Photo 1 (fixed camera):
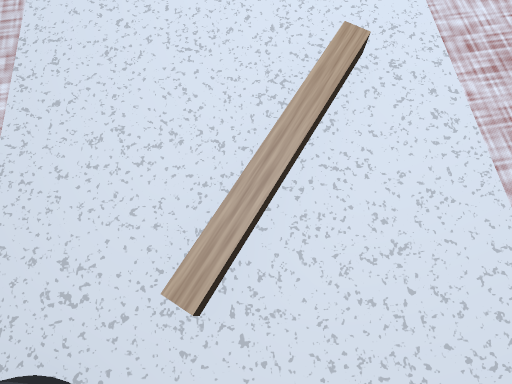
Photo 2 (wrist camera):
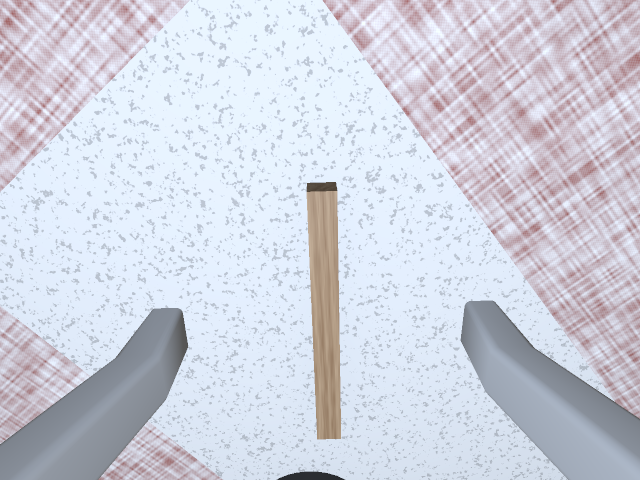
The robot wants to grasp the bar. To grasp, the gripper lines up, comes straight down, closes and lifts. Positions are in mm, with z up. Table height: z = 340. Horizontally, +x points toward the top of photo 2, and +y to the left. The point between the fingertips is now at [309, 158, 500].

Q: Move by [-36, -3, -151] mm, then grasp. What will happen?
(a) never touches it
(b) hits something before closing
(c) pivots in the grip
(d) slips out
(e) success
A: e

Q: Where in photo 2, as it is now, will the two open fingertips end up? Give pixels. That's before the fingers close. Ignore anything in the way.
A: [263, 231] and [385, 228]

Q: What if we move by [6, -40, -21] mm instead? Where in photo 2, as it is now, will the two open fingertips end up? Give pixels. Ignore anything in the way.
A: [337, 271] and [580, 266]

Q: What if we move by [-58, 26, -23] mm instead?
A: [147, 431] and [349, 427]
